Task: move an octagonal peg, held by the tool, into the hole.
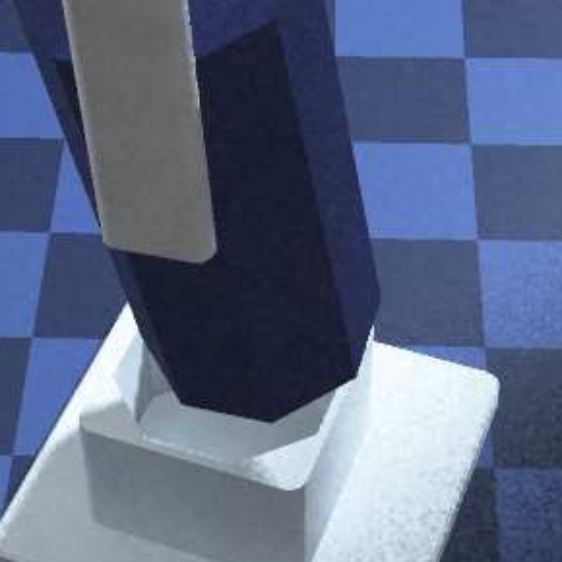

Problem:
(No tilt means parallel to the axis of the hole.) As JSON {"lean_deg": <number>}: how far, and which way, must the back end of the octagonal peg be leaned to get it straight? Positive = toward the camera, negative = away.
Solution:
{"lean_deg": -10}
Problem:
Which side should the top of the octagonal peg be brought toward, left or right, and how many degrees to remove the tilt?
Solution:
Right, 8°
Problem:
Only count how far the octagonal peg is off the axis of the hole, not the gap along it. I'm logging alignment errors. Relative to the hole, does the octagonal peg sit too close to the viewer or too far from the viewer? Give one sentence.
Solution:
It sits too close to the viewer.
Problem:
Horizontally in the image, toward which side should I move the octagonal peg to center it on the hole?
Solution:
The left.
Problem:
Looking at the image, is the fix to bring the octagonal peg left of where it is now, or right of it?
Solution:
The fix is to bring it left.
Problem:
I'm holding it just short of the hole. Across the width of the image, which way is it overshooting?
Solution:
To the right.
